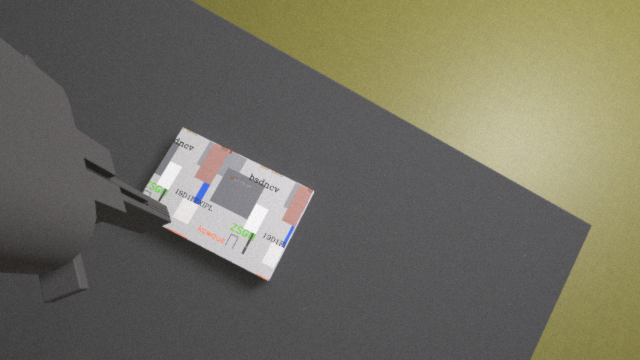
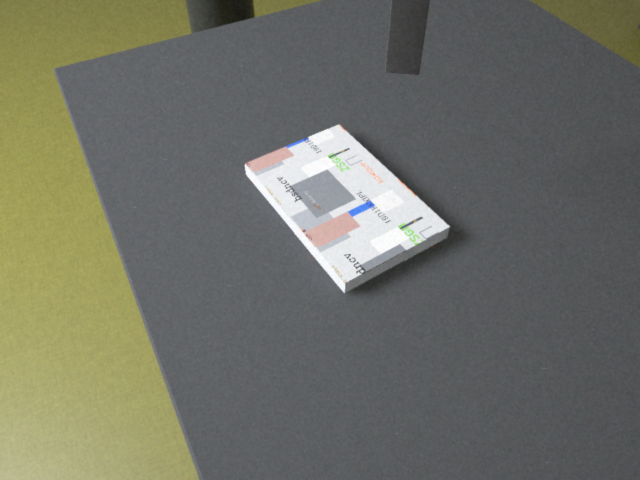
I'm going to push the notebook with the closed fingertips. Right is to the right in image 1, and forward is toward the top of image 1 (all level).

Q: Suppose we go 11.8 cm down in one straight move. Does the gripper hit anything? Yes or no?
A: Yes
